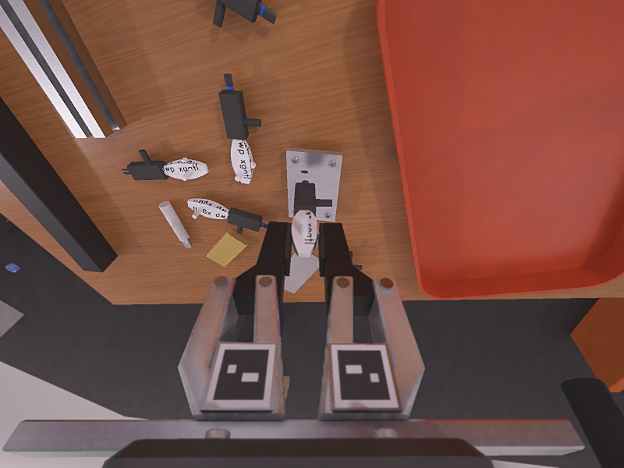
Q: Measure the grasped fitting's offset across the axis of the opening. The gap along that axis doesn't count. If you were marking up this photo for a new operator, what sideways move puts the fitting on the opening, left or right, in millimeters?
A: Left, 2.1 mm

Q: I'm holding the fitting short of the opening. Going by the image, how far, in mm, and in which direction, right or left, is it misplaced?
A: 2.1 mm, right

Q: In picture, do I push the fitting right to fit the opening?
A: No

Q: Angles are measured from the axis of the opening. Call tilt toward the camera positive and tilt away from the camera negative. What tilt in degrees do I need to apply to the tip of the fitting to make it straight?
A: +5°

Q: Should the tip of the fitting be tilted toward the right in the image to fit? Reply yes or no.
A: yes
